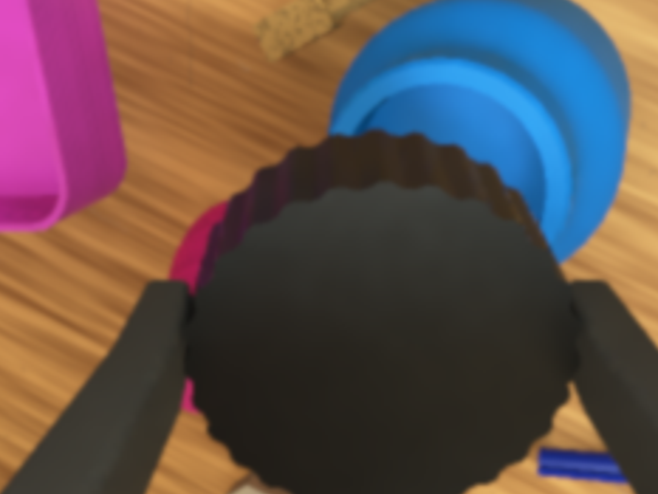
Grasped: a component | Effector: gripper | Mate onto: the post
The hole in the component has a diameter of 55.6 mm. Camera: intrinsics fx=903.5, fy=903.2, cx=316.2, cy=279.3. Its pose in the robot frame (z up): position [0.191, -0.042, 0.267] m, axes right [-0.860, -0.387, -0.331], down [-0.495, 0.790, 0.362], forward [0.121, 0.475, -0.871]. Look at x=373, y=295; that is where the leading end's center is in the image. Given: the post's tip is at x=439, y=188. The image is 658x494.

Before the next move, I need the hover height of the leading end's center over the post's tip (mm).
49.2 mm

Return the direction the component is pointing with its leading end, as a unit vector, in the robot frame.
[0.35, 0.03, -0.94]

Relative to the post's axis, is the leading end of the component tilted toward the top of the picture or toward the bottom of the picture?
Up

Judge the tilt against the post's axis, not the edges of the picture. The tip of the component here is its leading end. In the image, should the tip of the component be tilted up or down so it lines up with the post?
down

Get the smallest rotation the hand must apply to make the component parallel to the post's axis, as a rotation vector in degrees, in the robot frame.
[-2, 20, 0]

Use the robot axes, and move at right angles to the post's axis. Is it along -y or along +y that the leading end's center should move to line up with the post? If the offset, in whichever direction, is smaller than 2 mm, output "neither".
-y

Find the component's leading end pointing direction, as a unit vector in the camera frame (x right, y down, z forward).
[0.00, -0.49, 0.87]

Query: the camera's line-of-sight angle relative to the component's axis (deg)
30.4 degrees

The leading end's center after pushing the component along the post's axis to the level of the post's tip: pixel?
x=436, y=210

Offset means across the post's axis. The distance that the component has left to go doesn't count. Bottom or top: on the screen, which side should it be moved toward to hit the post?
top

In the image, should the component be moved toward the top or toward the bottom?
Top

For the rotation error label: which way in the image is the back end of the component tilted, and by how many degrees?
Right, 19.2°

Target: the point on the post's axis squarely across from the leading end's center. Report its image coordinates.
x=377, y=268

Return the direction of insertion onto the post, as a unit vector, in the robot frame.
[0.00, 0.00, -1.00]

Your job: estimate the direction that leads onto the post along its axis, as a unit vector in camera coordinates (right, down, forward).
[0.33, -0.36, 0.87]

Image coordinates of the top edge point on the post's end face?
x=446, y=64

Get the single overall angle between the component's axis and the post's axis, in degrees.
20.4 degrees
